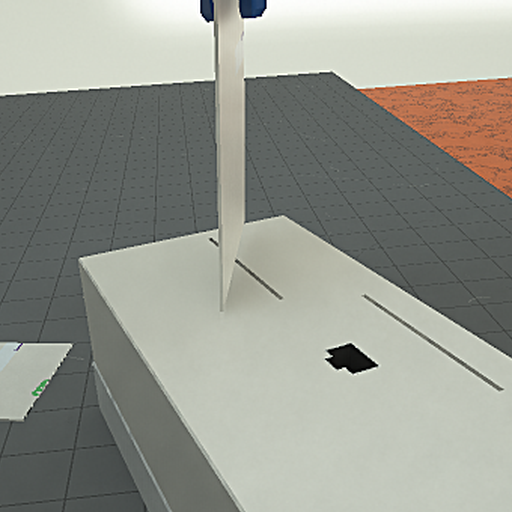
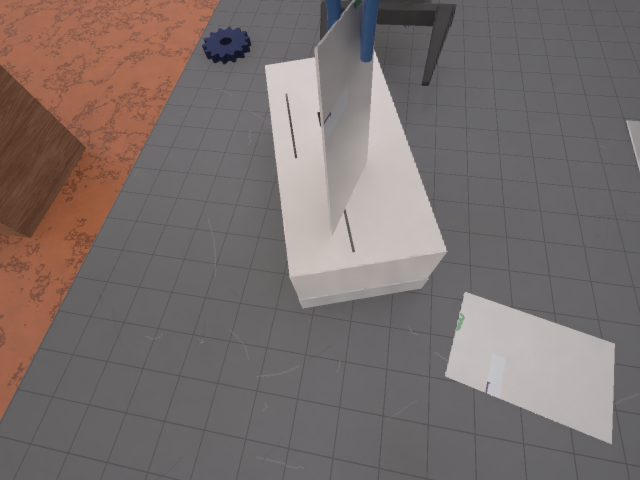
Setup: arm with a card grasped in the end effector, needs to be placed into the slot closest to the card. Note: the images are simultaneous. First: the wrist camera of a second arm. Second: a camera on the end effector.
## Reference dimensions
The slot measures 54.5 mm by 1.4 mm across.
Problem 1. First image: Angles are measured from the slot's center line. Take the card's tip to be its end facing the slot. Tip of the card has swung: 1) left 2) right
1
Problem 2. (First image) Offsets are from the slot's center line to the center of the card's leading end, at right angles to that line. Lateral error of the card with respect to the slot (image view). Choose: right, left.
Left
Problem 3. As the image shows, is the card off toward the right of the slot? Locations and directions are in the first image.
No
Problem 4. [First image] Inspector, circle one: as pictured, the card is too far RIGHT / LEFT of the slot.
Left
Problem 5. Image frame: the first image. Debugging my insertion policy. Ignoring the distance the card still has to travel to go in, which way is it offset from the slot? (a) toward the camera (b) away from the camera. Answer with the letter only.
a
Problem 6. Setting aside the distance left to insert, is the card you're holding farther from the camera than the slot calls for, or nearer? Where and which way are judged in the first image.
Nearer
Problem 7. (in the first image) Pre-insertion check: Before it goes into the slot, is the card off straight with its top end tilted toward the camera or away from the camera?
Its top end is tilted 7° toward the camera.
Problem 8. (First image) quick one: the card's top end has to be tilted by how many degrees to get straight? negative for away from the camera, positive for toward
-7°
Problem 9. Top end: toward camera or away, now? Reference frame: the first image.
toward
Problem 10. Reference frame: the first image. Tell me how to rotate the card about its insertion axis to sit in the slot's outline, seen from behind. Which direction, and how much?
Counterclockwise, 31 degrees
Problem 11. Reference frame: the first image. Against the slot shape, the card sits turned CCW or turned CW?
CW
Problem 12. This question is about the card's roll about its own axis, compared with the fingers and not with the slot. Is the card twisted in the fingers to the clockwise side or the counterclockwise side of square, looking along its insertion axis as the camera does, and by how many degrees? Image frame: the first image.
the clockwise side, 20 degrees
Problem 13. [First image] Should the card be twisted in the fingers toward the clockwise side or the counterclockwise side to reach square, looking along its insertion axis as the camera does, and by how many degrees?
the counterclockwise side, 20 degrees
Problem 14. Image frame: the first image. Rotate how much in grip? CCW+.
+20°
